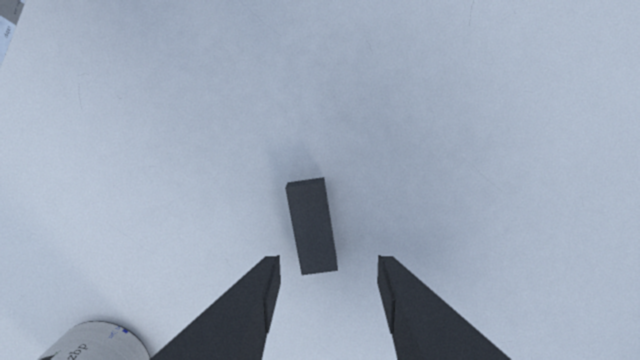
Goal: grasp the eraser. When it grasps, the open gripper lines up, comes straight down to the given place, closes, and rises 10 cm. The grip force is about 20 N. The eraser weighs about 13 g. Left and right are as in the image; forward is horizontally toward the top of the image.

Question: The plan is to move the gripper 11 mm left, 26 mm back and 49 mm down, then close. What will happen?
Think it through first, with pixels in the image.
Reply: Open fingertips: [275, 266] and [347, 266]
Their height above the table: 8 mm
Way in: clear.
The fingers overlap it by 4 mm from their tips.
Width at the pads: 22 mm
Once gripped, the pads press on it head-on.
Weight: about 13 g
Center of mass: [312, 226], 25 mm horizontally from the middle of where it's gripped
The pads can hold that.
Answer: It's held firmly, and lifts cleanly.
